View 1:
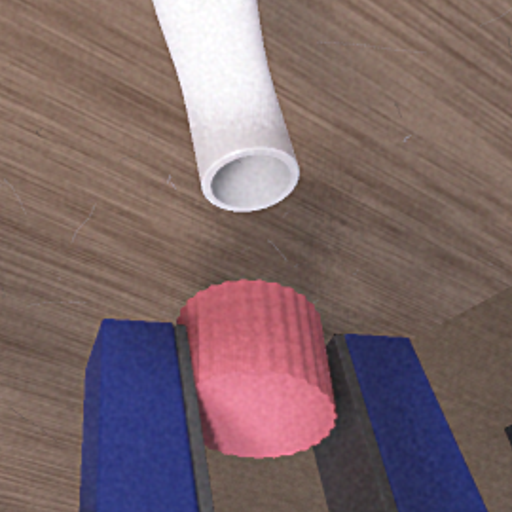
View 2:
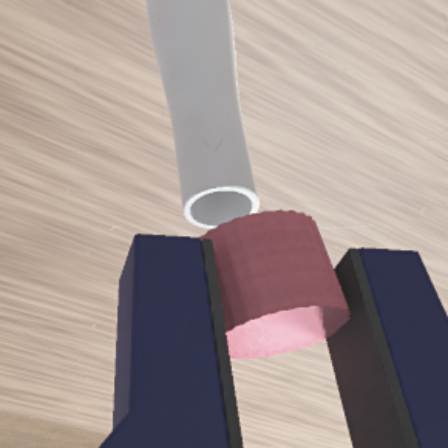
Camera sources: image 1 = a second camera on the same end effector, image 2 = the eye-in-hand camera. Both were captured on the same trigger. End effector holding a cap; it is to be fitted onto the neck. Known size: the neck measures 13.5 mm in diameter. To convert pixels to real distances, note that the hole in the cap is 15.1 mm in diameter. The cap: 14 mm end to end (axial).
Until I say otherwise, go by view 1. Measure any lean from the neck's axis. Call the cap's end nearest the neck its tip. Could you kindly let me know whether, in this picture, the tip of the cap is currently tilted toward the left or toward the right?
The tip is tilted toward the right.
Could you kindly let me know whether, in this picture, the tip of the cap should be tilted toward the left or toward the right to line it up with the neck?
The tip should be tilted toward the left.
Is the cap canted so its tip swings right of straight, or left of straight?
Right
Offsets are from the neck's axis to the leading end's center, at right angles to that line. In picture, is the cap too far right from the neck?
No
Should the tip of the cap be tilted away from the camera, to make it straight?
No
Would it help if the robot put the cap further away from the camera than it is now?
No
